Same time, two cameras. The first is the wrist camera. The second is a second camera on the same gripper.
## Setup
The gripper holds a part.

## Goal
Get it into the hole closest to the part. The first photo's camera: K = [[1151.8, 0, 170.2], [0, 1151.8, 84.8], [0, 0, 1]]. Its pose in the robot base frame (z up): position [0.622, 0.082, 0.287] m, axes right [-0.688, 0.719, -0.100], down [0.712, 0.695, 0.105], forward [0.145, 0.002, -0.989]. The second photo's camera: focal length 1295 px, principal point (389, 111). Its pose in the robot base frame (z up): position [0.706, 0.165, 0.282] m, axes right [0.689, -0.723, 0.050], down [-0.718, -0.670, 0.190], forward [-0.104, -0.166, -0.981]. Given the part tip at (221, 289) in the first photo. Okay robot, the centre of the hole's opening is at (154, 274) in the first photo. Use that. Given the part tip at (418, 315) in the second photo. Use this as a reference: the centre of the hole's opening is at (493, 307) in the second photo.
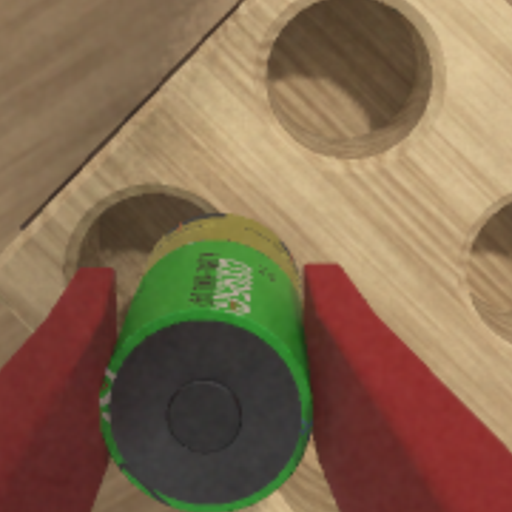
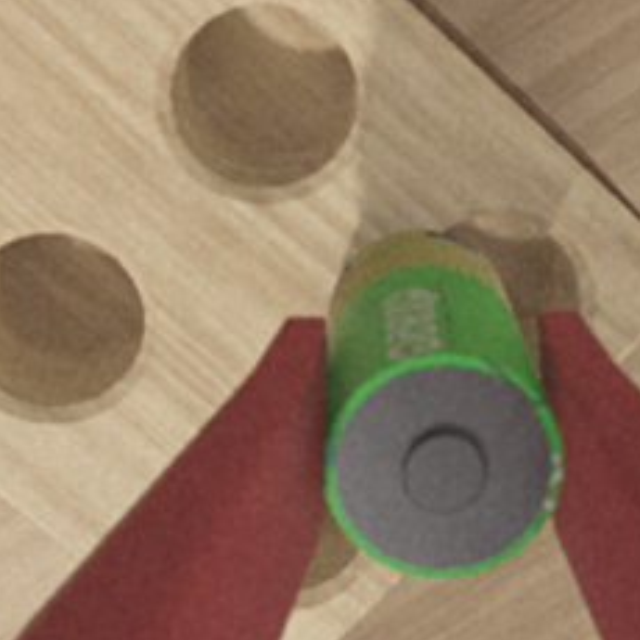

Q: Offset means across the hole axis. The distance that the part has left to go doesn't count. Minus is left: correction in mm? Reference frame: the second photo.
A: 10.9 mm

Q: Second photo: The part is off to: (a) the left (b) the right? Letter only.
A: a

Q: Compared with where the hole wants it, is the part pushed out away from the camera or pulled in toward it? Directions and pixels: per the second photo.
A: Pulled in

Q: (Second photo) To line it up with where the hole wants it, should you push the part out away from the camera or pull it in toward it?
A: Push out

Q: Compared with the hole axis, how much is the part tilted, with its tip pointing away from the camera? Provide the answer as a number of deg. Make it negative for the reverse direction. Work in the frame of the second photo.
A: 1

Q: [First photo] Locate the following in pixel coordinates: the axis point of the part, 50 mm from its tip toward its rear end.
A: (204, 413)

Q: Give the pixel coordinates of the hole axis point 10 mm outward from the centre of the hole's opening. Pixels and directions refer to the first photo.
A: (147, 291)

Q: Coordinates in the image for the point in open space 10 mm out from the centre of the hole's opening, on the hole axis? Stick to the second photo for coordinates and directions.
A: (502, 331)

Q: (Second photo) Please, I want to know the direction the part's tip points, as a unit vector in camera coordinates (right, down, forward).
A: [-0.03, -0.17, 0.98]

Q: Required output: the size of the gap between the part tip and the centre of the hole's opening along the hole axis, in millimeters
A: 5.1 mm

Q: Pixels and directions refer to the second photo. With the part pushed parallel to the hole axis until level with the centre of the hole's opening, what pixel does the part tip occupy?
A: (415, 303)

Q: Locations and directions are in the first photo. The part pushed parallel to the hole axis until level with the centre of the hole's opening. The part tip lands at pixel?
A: (222, 281)
